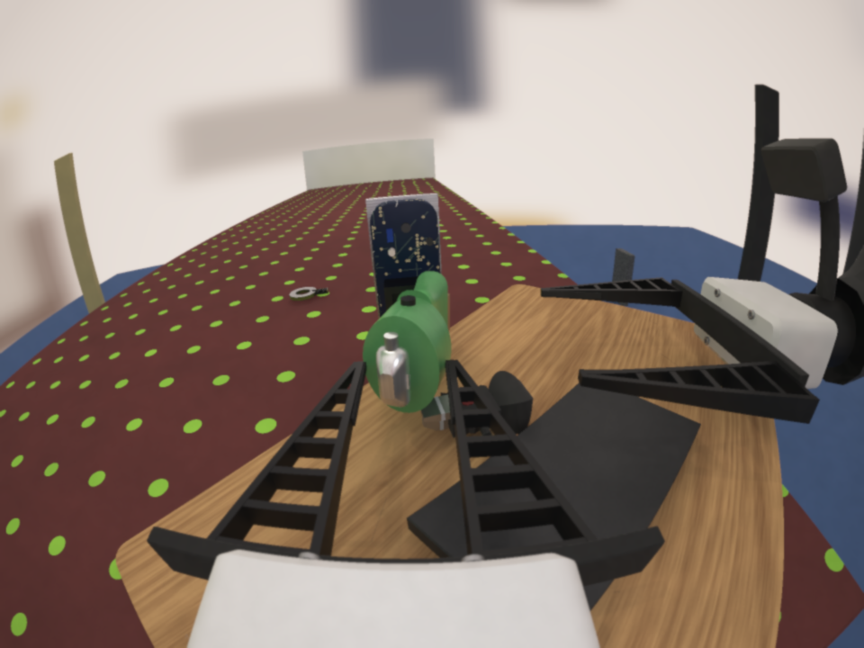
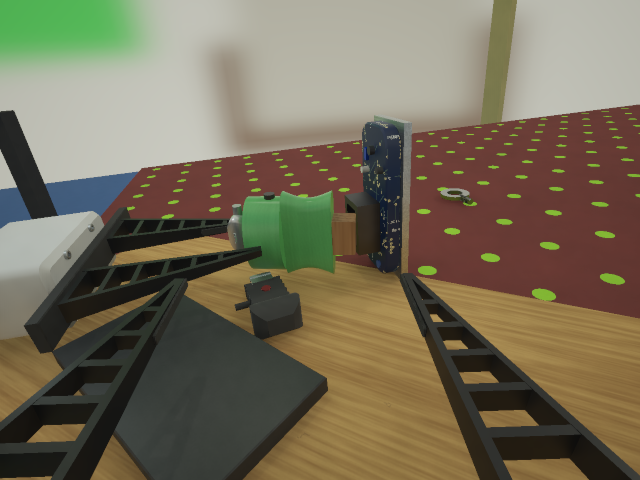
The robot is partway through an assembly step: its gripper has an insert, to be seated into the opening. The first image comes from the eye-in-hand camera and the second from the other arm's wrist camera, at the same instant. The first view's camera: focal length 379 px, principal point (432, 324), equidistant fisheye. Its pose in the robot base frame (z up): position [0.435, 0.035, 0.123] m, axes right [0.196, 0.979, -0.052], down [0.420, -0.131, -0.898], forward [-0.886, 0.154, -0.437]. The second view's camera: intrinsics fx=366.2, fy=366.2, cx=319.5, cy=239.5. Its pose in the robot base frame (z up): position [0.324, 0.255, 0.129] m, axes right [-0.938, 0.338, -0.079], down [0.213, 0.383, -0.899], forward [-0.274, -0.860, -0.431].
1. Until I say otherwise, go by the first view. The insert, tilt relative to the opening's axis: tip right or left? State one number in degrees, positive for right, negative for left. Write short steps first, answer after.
Tip at (439, 310)
50 mm back along its center line: (410, 352)
If it were straight, that would be at (452, 354)
The difference has a component of 40.3 px left
At about 2.24 px/mm, that's 40.3 / 2.24 = 18.0 mm
Its rear end leans asin(18.0 / 50) = 21° that way, so its tip points right
Answer: 21

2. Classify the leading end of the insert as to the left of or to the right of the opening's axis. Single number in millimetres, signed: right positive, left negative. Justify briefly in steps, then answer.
Tip at (439, 310), opening at (408, 312)
Gap along the axis ≈ 3.3 mm
Pushed straight in, it lands at (438, 307)
Its miss has a component of 30.7 px right
Scale that way ≈ 1.75 px/mm
Offset = 30.7 / 1.75 = 17.5 mm
Answer: 17.5

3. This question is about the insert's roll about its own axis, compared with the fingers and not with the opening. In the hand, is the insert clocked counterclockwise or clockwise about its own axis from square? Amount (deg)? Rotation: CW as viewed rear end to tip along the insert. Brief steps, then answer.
Across its tip, its midline runs from (428, 309) to (449, 311)
Square in the fingers, that would run from (428, 309) to (449, 311)
So it's rolled about 0°
Answer: 0°

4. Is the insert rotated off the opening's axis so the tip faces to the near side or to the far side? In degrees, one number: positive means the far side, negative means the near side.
4

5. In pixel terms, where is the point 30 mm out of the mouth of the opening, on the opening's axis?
(410, 337)

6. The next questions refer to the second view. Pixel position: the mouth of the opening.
(351, 224)

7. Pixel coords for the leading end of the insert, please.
(355, 233)

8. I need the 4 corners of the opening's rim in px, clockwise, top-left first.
(346, 202), (355, 211), (356, 247), (348, 237)

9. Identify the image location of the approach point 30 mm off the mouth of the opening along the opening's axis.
(306, 232)

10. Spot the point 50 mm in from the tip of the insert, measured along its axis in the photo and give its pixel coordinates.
(274, 233)

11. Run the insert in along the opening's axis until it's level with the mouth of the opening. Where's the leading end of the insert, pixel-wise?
(360, 233)
